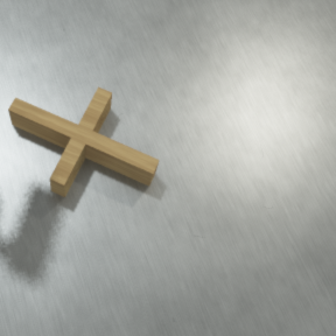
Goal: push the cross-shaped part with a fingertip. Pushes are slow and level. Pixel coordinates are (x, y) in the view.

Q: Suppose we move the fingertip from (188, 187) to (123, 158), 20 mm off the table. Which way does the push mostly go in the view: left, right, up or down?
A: left

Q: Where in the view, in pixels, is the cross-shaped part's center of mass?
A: (81, 141)

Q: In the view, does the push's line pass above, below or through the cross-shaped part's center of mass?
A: Through it

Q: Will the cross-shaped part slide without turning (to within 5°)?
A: Yes
